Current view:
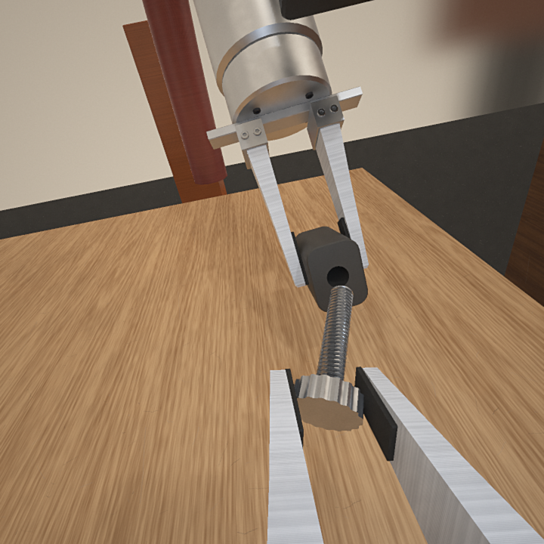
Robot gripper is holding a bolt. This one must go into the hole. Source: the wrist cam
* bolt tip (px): (341, 292)
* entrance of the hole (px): (338, 277)
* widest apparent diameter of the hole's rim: 23 px
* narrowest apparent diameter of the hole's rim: 21 px
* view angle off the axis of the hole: 22°
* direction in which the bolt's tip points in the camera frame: [0.25, -0.69, 0.68]
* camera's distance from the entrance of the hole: 18.4 cm
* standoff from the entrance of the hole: 14 mm
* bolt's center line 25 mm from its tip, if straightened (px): (356, 310)
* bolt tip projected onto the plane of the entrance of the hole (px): (335, 284)

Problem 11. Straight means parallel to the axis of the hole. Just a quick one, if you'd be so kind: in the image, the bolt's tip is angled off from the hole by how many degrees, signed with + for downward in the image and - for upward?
-29°

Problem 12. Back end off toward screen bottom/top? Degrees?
Toward screen bottom, 29°

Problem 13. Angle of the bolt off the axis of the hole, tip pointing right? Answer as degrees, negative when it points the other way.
17

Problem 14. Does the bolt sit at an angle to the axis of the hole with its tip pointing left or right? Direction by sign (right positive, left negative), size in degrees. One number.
17

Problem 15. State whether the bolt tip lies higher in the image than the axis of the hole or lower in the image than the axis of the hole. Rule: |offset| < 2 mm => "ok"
lower
